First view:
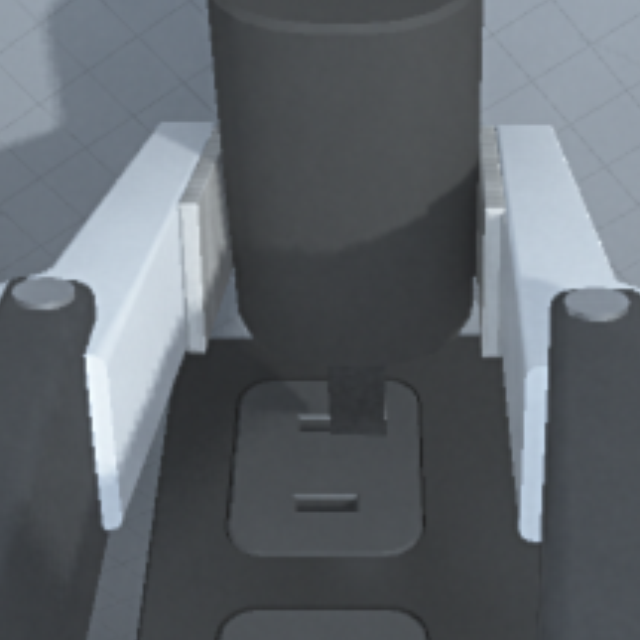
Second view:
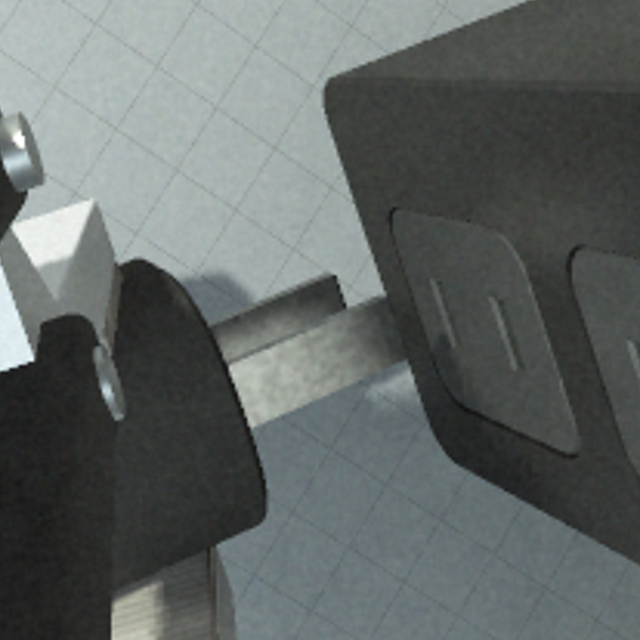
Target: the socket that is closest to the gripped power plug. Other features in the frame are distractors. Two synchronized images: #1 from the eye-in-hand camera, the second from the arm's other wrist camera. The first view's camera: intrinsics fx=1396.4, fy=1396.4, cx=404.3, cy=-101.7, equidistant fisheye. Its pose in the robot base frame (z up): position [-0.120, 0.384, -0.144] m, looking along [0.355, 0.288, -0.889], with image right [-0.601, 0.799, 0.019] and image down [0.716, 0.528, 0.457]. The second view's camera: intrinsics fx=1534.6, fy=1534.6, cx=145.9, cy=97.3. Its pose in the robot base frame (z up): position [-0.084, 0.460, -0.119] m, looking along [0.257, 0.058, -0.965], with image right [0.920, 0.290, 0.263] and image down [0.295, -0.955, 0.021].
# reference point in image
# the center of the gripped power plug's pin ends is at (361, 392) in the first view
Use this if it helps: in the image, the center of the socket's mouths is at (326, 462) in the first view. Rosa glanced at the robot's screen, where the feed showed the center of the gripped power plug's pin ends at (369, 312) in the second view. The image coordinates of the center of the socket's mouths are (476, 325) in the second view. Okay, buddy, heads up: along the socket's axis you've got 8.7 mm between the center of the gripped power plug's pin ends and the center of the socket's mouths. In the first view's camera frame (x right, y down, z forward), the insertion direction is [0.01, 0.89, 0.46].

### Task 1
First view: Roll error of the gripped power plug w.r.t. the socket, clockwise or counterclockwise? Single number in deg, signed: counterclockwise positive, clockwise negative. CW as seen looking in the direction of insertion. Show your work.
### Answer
Across its tip, its midline runs from (334, 391) to (388, 392)
Matched to the socket, that would run from (334, 392) to (388, 391)
So it's rolled about 2° clockwise
Answer: -2

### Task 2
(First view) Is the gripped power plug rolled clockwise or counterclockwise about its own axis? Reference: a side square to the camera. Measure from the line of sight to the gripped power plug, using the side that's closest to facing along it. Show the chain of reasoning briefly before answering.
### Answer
Across its tip, its midline runs from (334, 391) to (388, 392)
Square to the camera, that would run from (334, 393) to (388, 391)
So it's rolled about 4° clockwise
Answer: Clockwise

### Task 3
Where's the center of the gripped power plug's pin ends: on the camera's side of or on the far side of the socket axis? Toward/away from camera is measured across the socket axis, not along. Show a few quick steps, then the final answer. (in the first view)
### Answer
The first view: tip at (361, 392), socket at (326, 462)
The second view: tip at (369, 312), socket at (476, 325)
Let g be the gap along the axis, d the offset away from the first view's camera, and s the offset to the right in the first view
s ≈ 4.6 mm
In the first view it looks 8.1 mm out along the axis: 0.64 g + 0.77 d - 0.02 s = 8.1
In the second view it looks 8.8 mm out along the axis: 0.93 g + 0.36 d - 0.1 s = 8.8
Solving: g = 8.6 mm, d = 3.5 mm
Answer: Far side
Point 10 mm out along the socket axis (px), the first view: (322, 407)
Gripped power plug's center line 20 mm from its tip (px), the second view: (184, 392)
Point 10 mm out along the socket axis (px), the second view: (386, 365)
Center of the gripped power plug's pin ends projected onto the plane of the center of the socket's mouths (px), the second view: (446, 278)
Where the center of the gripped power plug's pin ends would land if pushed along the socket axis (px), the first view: (363, 439)
